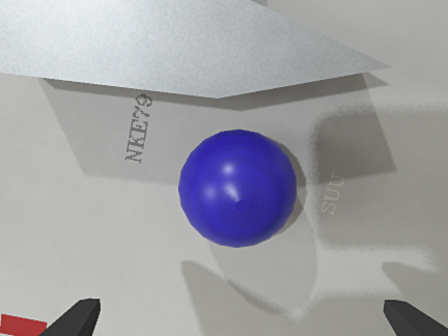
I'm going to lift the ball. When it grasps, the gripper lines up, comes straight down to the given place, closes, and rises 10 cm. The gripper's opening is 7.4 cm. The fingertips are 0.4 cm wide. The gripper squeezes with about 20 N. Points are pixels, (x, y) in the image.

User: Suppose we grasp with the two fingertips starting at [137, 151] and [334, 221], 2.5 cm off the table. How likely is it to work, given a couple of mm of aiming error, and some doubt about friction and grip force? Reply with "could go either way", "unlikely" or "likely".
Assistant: likely
